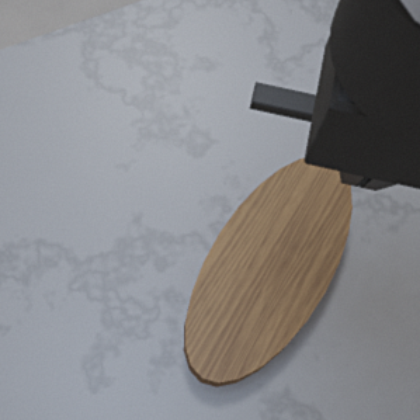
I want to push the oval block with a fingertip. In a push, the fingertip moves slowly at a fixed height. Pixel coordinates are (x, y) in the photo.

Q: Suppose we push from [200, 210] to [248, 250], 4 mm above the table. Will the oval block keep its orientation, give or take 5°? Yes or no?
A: Yes
